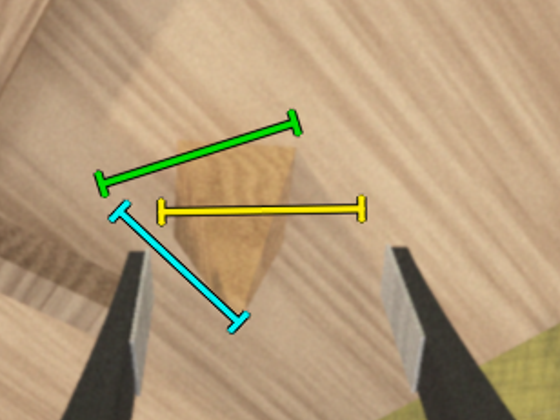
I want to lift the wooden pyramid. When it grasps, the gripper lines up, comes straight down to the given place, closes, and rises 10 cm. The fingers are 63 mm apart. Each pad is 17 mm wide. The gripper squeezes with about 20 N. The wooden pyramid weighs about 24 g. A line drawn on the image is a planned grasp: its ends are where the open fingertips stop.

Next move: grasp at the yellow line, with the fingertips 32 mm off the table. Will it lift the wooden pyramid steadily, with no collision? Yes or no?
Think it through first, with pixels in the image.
Open fingertips: [161, 212] and [361, 208]
Way in: clear.
The fingers overlap it by 19 mm from their tips.
Width at the pads: 22 mm
Once gripped, the pads press on it about 20° from head-on.
Weight: about 24 g
Center of mass: [233, 220], 8 mm horizontally from the middle of where it's gripped
The pads can hold that.
Answer: Yes
